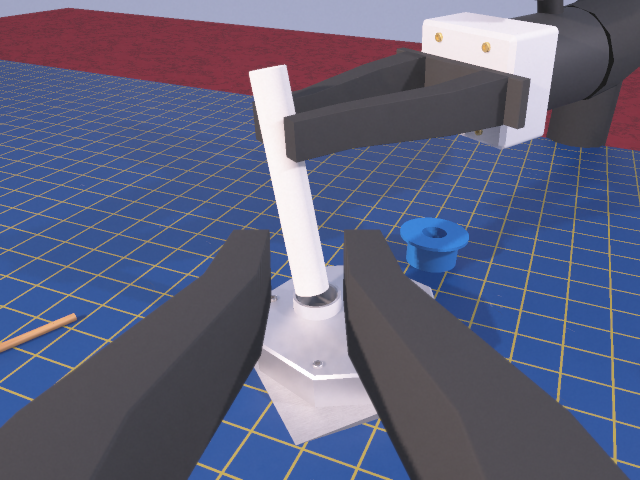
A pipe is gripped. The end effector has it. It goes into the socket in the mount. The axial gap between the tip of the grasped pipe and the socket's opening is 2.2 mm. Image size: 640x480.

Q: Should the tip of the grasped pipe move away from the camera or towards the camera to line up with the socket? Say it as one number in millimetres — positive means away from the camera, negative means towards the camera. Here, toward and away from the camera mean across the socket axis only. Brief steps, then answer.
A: Tip at (312, 289), socket at (316, 293)
Gap along the axis ≈ 2.2 mm
Pushed straight in, it lands at (312, 293)
Its miss has a component of 0.9 px away from the camera
Scale that way ≈ 1.17 px/mm
Offset = 0.9 / 1.17 = 0.8 mm
So: -0.8

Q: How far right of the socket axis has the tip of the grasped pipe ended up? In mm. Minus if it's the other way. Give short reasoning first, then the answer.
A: Tip at (312, 289), socket at (316, 293)
Gap along the axis ≈ 2.2 mm
Pushed straight in, it lands at (312, 293)
Its miss has a component of 4.4 px left
Scale that way ≈ 2.02 px/mm
Offset = 4.4 / 2.02 = 2.2 mm
So: -2.2

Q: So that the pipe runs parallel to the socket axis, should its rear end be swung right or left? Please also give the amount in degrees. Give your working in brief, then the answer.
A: Tip at (312, 289)
50 mm back along its center line: (292, 192)
If it were straight, that would be at (306, 198)
The difference has a component of 13.7 px left
At about 2.17 px/mm, that's 13.7 / 2.17 = 6.3 mm
Its rear end leans asin(6.3 / 50) = 7° that way, so its tip points right
So: Right, 7°

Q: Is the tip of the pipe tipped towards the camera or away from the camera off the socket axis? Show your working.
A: If it were straight, the pipe would be seen about 55° from end-on
It's seen about 68° from end-on
Its rear end leans 68 - 55 = 13° away from the camera, so its tip points towards the camera
So: Towards
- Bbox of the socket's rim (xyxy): [296, 282, 336, 305]
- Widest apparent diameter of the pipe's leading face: 34 px
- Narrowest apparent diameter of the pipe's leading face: 13 px
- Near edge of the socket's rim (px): (317, 305)
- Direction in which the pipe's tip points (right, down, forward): [0.18, 0.93, 0.31]
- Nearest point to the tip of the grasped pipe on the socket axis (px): (316, 289)
